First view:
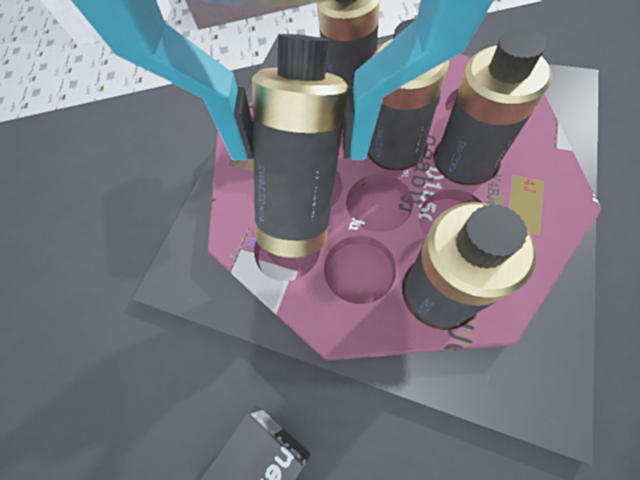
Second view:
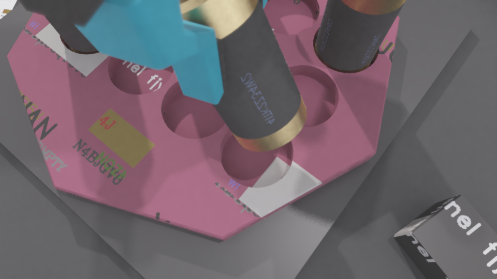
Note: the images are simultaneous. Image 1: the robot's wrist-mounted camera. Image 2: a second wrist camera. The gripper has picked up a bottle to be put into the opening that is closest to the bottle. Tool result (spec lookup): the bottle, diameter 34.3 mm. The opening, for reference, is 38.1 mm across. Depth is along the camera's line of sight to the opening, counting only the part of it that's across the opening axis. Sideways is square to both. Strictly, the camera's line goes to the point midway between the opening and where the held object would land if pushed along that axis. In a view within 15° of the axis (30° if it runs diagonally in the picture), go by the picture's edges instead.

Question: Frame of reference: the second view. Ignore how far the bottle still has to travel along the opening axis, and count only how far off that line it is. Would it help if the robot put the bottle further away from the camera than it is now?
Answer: No
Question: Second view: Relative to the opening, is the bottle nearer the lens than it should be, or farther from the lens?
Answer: Farther
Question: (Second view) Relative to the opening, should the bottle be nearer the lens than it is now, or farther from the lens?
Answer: Nearer
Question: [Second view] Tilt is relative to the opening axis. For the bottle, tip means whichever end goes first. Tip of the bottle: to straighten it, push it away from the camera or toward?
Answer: Away
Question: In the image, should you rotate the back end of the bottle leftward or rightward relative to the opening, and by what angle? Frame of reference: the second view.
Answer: Rightward, 26°
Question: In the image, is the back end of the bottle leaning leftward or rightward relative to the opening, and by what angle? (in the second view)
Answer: Leftward, 26°
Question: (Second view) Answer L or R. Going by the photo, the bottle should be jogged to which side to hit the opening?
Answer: L
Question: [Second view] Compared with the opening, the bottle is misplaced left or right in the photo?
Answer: Right
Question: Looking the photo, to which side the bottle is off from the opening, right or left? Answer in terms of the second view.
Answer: Right
